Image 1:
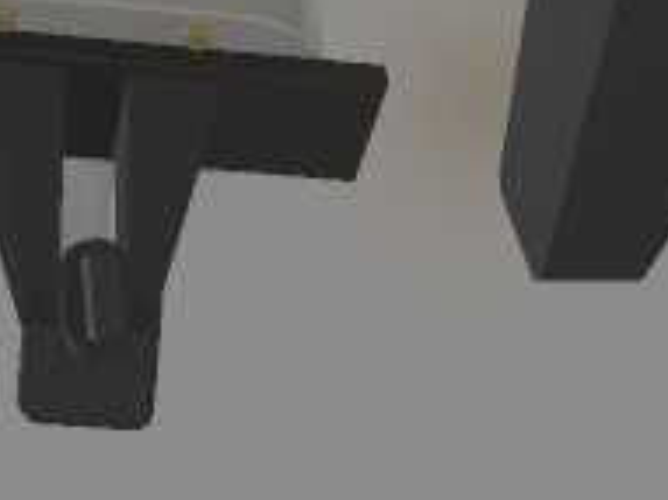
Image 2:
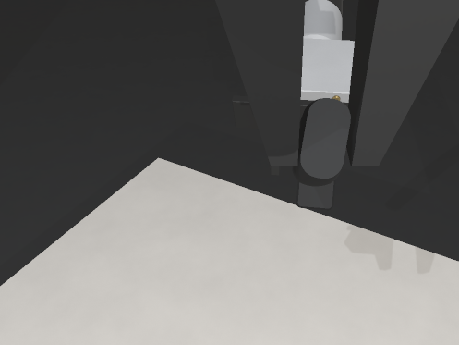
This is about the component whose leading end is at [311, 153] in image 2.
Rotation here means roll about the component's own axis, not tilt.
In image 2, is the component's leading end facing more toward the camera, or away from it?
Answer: Away

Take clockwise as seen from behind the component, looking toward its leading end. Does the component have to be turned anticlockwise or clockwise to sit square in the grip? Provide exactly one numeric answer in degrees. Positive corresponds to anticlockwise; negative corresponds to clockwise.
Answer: 10
